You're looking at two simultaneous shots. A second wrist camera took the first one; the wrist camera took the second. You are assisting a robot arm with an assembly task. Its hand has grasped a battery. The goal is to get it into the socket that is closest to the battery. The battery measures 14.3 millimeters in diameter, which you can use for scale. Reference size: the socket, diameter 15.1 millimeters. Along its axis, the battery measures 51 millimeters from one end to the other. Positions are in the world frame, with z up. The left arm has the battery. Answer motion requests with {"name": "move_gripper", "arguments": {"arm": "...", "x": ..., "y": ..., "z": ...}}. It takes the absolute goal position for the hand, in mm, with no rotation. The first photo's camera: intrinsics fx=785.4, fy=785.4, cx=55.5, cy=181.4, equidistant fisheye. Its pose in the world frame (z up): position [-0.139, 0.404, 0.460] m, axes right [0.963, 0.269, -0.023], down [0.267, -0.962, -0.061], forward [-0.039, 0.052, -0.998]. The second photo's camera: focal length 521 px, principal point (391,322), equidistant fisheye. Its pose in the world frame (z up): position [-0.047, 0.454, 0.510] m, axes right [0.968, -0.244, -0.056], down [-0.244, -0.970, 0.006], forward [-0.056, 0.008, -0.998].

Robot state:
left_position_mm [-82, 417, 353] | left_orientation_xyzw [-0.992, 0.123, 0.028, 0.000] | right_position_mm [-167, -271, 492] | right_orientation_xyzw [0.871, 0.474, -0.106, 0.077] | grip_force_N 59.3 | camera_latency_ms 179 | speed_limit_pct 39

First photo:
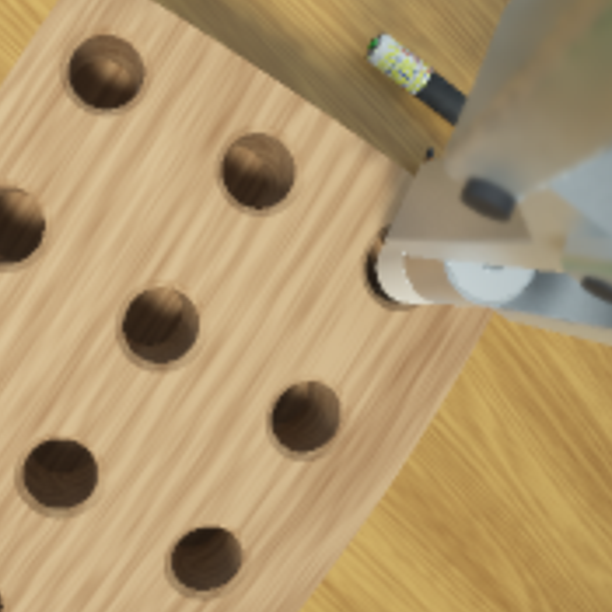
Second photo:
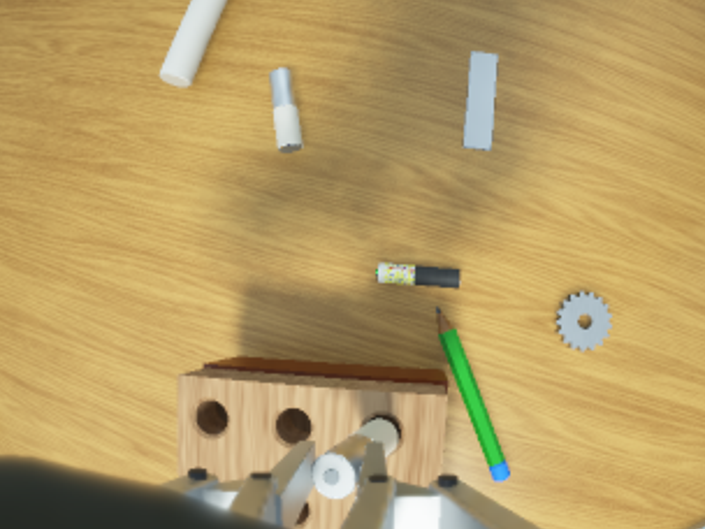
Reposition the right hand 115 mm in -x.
{"name": "move_gripper", "arguments": {"arm": "right", "x": -282, "y": -271, "z": 492}}
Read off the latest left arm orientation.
[-0.992, 0.123, 0.028, 0.000]
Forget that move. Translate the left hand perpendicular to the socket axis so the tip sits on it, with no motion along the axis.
{"name": "move_gripper", "arguments": {"arm": "left", "x": -82, "y": 417, "z": 353}}
